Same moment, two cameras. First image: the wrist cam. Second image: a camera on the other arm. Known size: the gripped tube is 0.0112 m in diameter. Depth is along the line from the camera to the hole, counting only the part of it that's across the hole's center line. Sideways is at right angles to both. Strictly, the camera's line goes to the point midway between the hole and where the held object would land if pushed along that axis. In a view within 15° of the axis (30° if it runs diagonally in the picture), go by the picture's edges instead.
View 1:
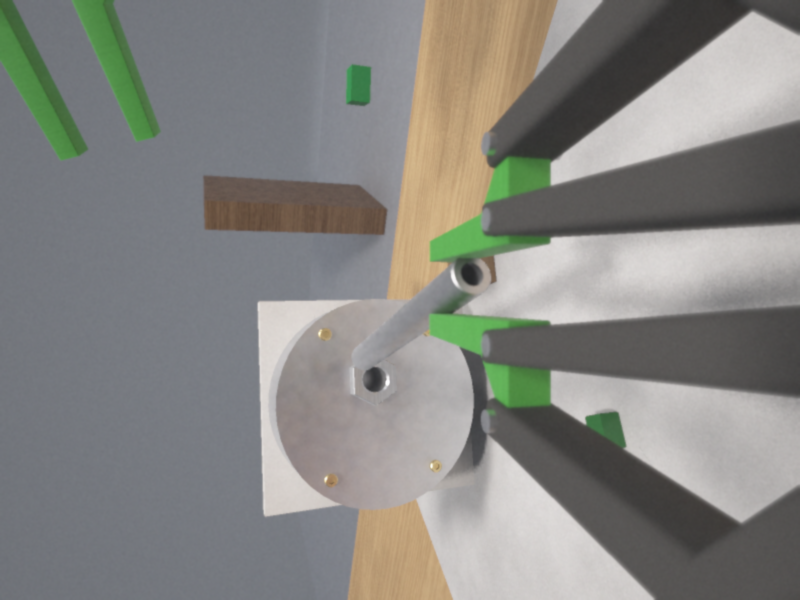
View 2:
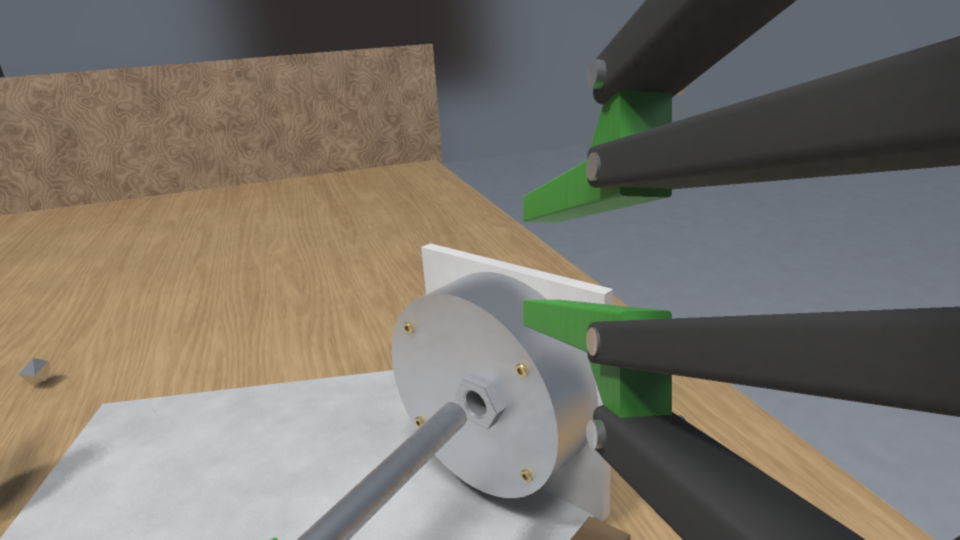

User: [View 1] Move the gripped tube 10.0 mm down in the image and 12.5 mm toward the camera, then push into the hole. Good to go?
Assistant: No. That move goes the wrong way. Swing the gripped tube's tail end 10.5° down in the image, pivoting on its tip. Move the gripped tube 10.0 mm down in the image and 12.5 mm away from the camera. Then guide it straight in.
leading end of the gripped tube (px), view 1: (364, 357)
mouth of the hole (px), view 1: (375, 379)
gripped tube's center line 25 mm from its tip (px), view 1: (380, 344)
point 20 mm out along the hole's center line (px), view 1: (388, 380)
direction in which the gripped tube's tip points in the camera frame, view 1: [-0.32, 0.30, 0.90]
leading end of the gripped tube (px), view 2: (454, 414)
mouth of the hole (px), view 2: (474, 404)
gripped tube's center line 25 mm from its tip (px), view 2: (418, 449)
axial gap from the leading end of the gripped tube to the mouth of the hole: 22.7 mm
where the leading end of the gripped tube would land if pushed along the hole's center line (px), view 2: (491, 389)
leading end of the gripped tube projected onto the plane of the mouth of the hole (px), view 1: (350, 358)

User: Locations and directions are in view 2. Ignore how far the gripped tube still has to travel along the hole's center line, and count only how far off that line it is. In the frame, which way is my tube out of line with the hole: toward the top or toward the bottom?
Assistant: top

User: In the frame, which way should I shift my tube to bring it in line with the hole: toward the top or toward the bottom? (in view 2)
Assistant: bottom
